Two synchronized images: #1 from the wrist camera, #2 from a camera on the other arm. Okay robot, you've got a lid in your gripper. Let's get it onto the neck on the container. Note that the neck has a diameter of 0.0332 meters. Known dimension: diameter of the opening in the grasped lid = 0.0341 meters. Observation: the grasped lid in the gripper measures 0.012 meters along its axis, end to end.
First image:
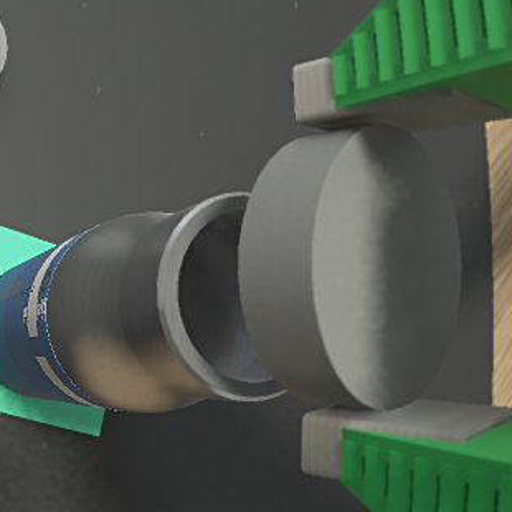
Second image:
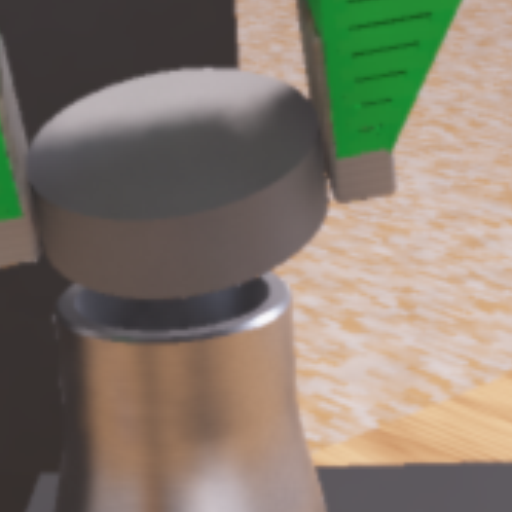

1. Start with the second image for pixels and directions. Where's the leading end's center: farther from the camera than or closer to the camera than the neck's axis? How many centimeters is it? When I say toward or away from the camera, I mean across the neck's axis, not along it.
closer, 0.47 cm

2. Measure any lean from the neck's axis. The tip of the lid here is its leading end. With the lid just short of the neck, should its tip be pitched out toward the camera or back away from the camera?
Out toward the camera

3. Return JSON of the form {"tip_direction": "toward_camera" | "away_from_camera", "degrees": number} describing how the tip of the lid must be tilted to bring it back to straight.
{"tip_direction": "toward_camera", "degrees": 14}
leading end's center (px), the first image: [328, 268]
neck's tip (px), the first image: [254, 295]
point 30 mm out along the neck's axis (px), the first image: [387, 271]
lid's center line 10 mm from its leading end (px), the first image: [386, 267]
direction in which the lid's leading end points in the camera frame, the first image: [-0.64, 0.04, 0.77]
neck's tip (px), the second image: [173, 295]
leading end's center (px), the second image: [186, 217]
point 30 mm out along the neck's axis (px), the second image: [157, 85]
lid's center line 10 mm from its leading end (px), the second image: [174, 153]
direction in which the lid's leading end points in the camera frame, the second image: [0.12, 0.82, 0.55]
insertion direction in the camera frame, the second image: [0.05, 0.94, 0.33]
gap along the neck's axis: 1.28 cm
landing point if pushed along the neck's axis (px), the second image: [192, 306]
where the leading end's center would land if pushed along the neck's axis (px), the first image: [278, 278]

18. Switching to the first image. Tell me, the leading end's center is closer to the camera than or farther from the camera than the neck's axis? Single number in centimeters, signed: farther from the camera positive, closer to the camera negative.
0.51

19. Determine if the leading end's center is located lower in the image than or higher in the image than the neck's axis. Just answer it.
higher

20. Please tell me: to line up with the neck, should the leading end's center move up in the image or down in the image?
down

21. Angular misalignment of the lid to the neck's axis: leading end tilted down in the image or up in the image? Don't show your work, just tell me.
up

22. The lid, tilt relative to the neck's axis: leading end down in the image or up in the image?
up
